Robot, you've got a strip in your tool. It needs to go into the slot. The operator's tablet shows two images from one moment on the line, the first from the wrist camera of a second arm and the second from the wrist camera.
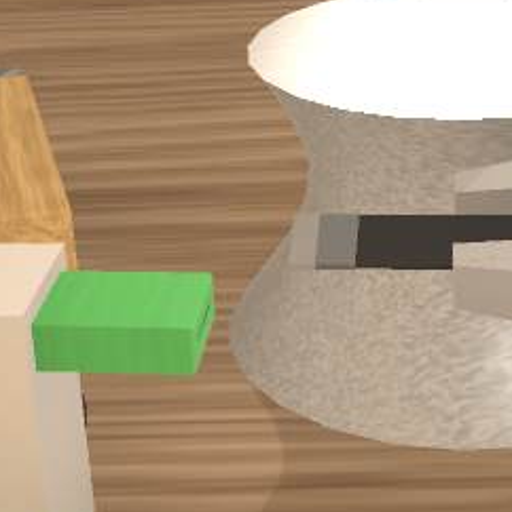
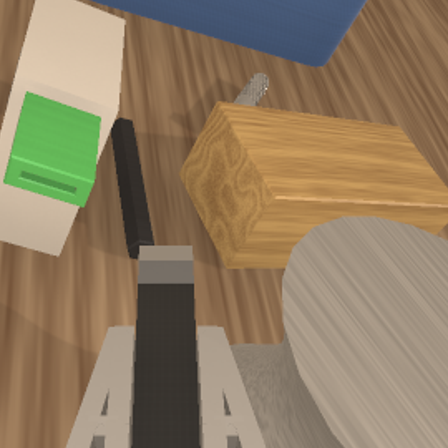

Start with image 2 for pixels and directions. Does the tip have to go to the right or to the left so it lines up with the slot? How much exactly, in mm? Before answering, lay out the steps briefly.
Tip at [165, 248], slot at [48, 183]
Gap along the axis ≈ 9.5 mm
Pushed straight in, it lands at [165, 215]
Its miss has a component of 119.2 px to the right
Scale that way ≈ 5.06 px/mm
Offset = 119.2 / 5.06 = 23.6 mm
Answer: left, 23.6 mm
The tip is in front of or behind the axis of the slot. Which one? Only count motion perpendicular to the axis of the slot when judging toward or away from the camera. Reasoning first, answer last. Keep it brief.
Image 2: tip at [165, 248], slot at [48, 183]
Image 1: tip at [291, 241], slot at [204, 322]
Let g be the gap along the axis, d the offset away from image 2's camera, and s the offset to the right in image 2
s ≈ 23.6 mm
In image 2 it looks 7.6 mm out along the axis: 0.64 g + 0.76 d - 0.11 s = 7.6
In image 1 it looks 12.9 mm out along the axis: 0.98 g + 0.12 d + 0.13 s = 12.9
Solving: g = 9.4 mm, d = 5.5 mm
Answer: behind
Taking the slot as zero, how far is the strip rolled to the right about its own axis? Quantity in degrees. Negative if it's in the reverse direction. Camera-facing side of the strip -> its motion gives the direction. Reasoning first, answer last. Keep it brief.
Across its tip, its midline runs from [139, 248] to [192, 248]
Matched to the slot, that would run from [141, 240] to [190, 255]
So it's rolled about 23° to the left
Answer: -23
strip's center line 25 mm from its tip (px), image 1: [457, 241]
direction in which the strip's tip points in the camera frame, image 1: [-0.99, 0.00, 0.16]
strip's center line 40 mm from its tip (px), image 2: [165, 425]
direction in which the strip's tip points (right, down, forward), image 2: [0.00, -0.75, 0.66]
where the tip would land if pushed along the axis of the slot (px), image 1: [230, 240]
